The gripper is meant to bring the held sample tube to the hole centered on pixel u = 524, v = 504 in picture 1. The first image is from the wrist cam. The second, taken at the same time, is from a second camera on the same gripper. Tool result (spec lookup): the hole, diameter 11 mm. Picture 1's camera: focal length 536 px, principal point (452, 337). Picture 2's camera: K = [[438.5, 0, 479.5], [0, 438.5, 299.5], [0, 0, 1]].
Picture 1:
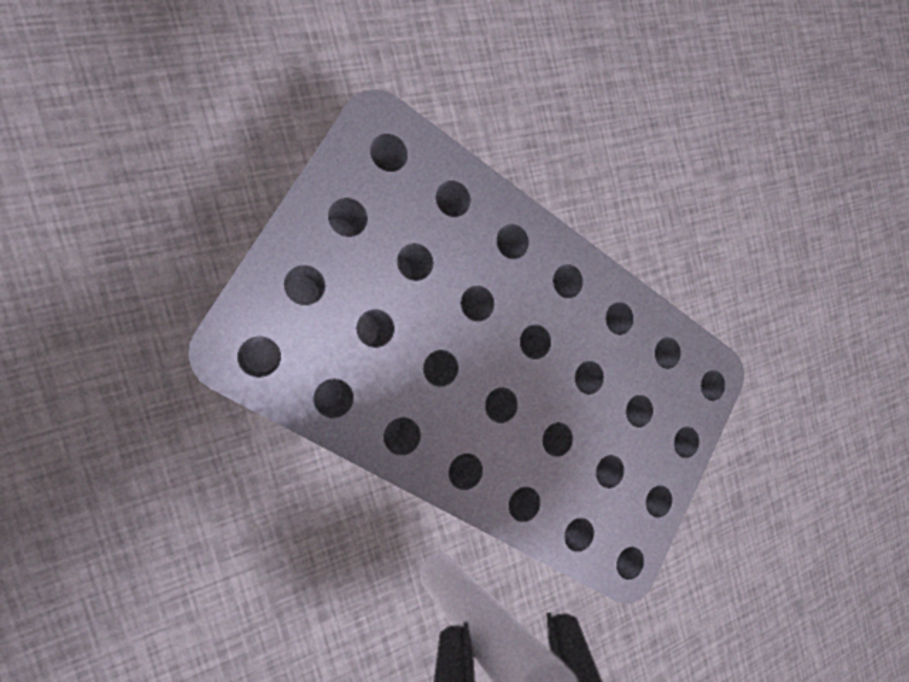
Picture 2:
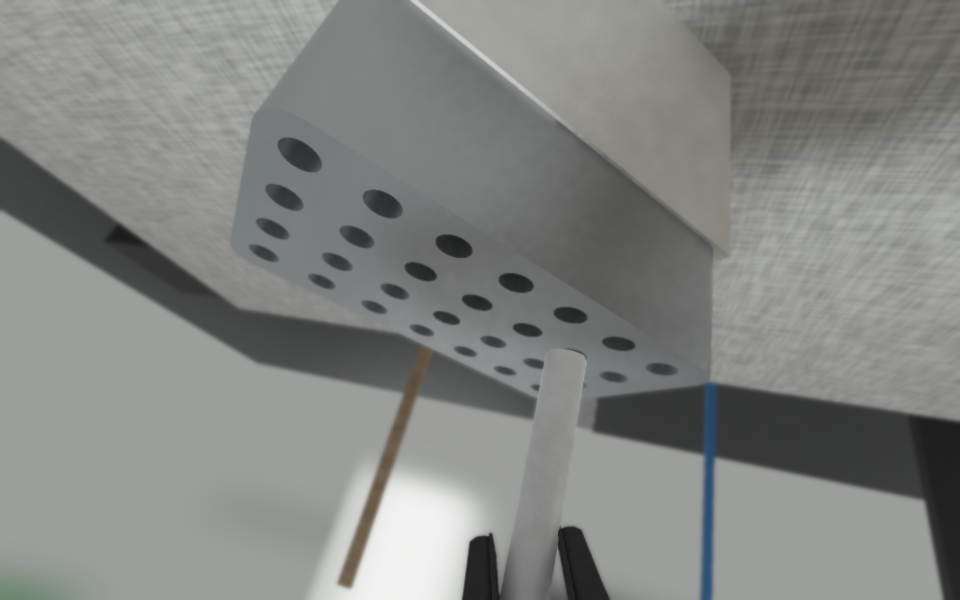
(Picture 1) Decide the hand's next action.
Tilt the held sample tube's back end 6° toward the bottom of the picture, pivoting on its tip. Move the held sample tube 0.0355 m to the right and 0.0057 m toward the top of the picture. Then slide it straight in.
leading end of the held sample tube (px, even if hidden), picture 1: (438, 572)
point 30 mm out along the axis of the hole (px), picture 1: (576, 538)
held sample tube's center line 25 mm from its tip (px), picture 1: (471, 610)
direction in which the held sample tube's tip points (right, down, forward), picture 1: [-0.29, 0.12, 0.95]
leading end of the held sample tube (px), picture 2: (566, 354)
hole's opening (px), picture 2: (454, 246)
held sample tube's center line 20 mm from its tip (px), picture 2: (551, 440)
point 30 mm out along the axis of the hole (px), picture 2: (420, 342)
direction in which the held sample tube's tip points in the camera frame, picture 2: [0.24, -0.90, 0.36]
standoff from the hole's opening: 0.0257 m
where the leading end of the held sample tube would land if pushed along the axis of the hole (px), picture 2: (583, 266)
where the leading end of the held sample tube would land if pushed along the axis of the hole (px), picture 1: (412, 536)
